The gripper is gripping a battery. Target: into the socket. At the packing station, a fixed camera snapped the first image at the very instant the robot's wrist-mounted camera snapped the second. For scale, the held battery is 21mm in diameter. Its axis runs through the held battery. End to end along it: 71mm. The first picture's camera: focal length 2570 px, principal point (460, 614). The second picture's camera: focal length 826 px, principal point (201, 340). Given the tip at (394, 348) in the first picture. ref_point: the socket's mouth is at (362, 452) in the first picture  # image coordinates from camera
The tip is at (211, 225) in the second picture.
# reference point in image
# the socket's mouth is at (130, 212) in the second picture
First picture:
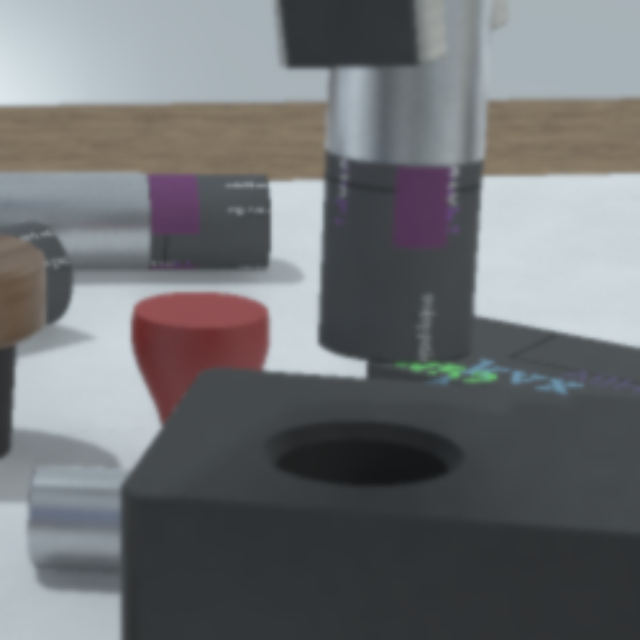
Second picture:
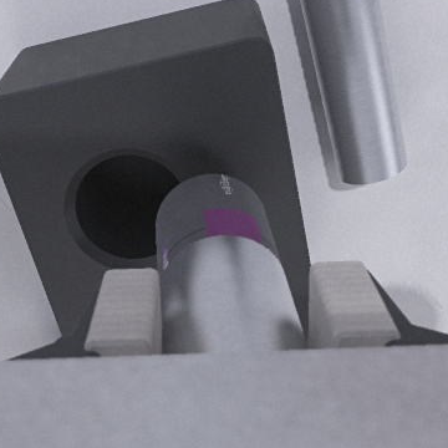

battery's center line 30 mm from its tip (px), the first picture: (406, 125)
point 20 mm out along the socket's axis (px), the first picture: (367, 304)
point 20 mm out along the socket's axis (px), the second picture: (123, 258)
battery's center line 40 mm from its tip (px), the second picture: (230, 338)
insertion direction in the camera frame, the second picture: [-0.01, -0.54, 0.84]
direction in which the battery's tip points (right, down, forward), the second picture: [-0.06, -0.54, 0.84]
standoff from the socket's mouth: 10 mm
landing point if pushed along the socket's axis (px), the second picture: (210, 204)
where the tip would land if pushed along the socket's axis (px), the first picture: (392, 417)

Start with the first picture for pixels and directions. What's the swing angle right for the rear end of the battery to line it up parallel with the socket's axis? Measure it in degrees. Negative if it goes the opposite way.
-1

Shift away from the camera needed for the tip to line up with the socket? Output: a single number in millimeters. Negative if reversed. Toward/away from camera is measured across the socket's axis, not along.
-16

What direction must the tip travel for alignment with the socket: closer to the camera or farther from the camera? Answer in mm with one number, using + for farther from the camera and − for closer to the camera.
-16

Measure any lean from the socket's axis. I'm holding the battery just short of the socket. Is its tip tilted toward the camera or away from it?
Toward the camera.

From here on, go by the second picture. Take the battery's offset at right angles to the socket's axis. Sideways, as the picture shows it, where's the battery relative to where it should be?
Too far right

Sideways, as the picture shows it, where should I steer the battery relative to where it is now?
Further left
